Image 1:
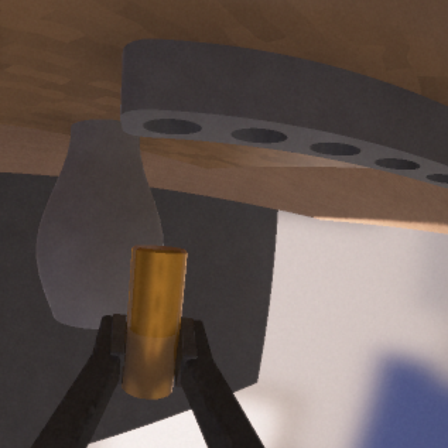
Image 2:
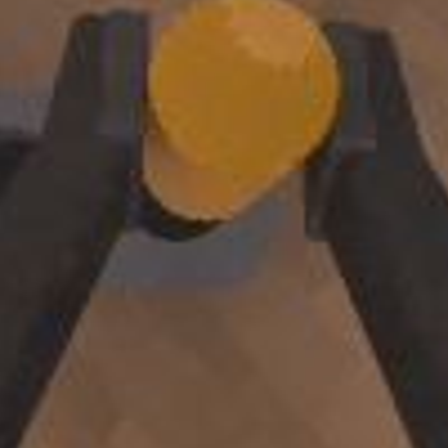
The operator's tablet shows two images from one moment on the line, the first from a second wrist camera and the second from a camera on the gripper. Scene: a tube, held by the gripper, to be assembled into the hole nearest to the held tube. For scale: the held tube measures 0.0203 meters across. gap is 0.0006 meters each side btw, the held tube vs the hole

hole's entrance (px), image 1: (172, 127)
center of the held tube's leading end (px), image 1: (159, 247)
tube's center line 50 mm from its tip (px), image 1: (148, 375)
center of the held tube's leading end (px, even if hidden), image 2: (205, 155)
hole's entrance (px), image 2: (177, 185)
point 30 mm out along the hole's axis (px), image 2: (184, 168)
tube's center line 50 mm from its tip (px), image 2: (239, 91)
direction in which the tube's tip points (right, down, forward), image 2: [0.02, 0.31, 0.95]
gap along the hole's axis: 45 mm
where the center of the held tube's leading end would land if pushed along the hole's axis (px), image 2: (190, 182)
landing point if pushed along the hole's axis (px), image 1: (164, 127)
